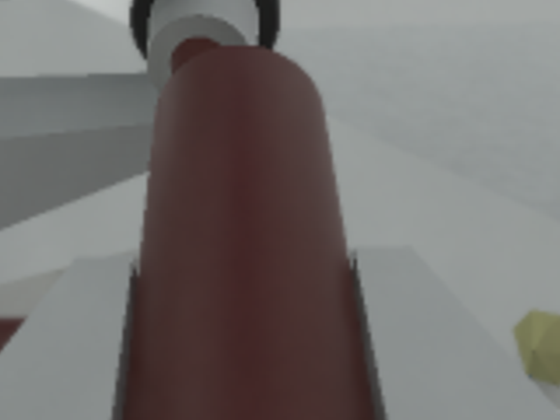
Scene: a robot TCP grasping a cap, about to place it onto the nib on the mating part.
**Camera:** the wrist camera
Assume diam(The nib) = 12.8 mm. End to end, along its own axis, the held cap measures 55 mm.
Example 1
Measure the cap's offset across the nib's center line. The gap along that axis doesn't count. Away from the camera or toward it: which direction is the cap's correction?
Toward the camera.

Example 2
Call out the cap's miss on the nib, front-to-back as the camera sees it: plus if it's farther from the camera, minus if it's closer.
+2.4 mm

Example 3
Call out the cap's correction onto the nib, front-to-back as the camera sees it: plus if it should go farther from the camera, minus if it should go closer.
-2.4 mm

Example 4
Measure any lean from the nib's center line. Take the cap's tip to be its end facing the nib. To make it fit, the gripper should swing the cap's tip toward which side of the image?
Right

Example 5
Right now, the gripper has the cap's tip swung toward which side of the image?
Left

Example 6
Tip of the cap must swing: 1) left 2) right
2

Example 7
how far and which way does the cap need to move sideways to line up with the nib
4.7 mm left
